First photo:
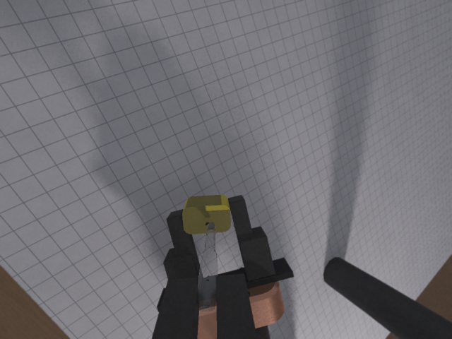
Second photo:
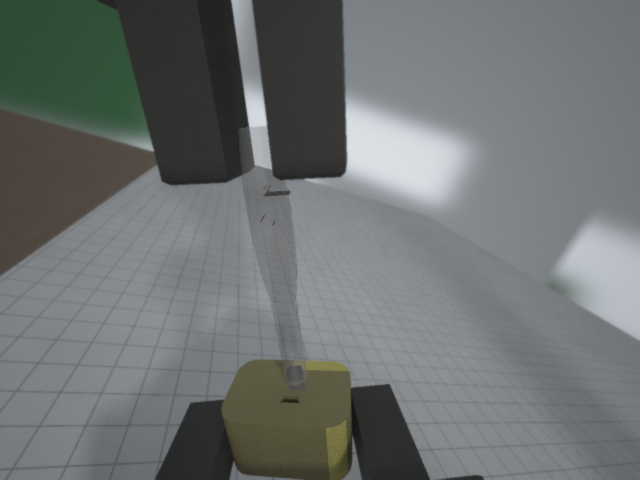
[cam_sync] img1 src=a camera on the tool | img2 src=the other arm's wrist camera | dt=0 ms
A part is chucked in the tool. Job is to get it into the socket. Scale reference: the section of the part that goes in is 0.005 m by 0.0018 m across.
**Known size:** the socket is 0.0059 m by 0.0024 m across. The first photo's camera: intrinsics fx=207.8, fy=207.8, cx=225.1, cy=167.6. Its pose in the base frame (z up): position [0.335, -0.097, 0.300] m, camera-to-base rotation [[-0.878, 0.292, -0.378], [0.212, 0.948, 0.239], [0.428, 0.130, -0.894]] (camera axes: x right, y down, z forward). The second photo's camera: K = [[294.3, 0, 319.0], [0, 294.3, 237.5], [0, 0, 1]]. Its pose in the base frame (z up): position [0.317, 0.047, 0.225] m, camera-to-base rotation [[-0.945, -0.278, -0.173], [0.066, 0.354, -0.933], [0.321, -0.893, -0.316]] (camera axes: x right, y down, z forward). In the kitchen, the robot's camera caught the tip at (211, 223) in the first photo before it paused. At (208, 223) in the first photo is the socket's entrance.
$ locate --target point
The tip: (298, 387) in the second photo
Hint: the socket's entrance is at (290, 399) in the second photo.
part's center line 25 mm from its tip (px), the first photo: (210, 242)
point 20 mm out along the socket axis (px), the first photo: (208, 237)
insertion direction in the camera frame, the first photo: [-0.06, -0.23, 0.97]
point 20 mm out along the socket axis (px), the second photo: (282, 345)
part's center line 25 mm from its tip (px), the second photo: (286, 319)
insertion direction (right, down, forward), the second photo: [0.06, 0.93, 0.36]
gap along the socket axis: 3 mm
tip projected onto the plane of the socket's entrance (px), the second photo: (298, 394)
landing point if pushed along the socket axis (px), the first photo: (211, 221)
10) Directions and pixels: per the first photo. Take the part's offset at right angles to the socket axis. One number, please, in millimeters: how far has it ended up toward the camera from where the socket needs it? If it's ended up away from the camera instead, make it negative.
+2 mm
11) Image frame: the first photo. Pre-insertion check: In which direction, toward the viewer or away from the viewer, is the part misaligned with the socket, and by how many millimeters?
Toward the viewer, 2 mm
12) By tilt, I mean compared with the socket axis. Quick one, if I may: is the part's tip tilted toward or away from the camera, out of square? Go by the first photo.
Toward
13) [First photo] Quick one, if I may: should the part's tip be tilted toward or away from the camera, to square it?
Away
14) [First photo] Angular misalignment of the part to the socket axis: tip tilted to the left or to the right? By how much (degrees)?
1.2° right
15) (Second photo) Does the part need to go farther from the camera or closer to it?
Closer to the camera, by 1 mm.
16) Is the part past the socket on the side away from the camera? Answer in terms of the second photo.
Yes
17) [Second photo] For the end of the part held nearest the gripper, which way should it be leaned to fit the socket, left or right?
right
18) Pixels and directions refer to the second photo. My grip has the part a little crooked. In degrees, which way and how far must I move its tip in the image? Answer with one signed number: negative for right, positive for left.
1.8°
